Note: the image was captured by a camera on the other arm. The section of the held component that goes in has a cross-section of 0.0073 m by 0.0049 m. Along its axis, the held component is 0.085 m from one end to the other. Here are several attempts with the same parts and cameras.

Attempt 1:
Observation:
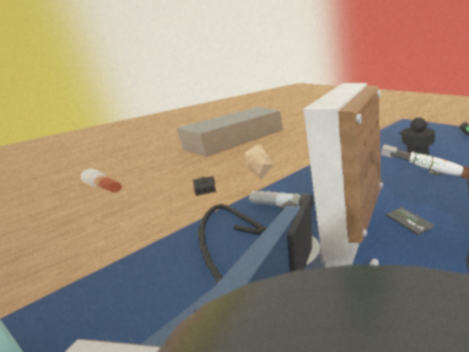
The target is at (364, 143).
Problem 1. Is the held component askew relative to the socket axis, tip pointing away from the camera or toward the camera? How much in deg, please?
toward, 5 degrees

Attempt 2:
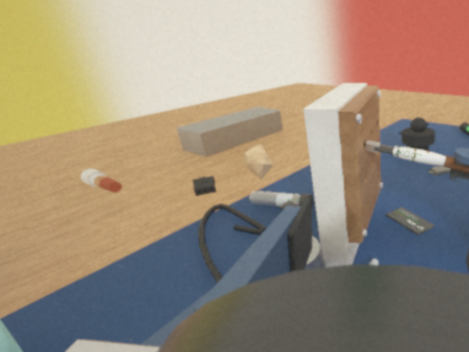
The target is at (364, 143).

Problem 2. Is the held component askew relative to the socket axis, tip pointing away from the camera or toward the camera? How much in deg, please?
toward, 3 degrees

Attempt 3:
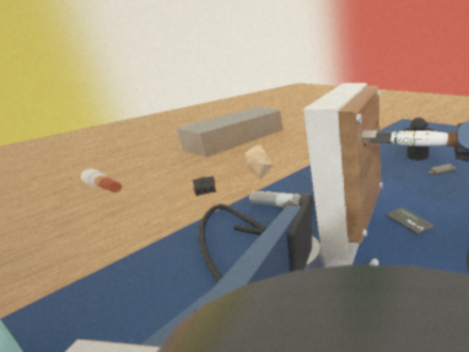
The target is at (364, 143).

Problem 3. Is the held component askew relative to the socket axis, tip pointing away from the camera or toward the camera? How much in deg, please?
0 degrees

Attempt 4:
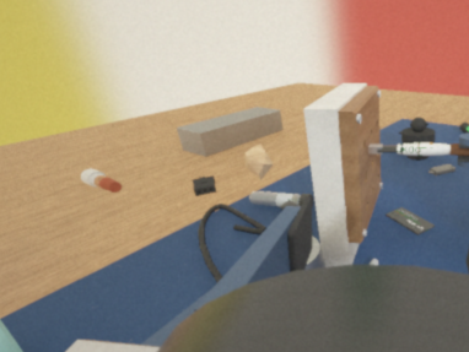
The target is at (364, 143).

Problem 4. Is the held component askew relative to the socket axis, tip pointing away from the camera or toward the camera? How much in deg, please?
toward, 3 degrees

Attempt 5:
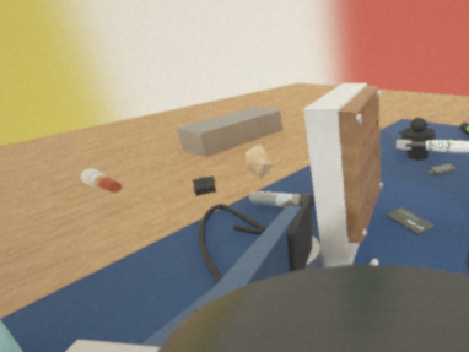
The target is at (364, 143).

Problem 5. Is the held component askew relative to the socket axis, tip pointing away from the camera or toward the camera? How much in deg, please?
toward, 4 degrees
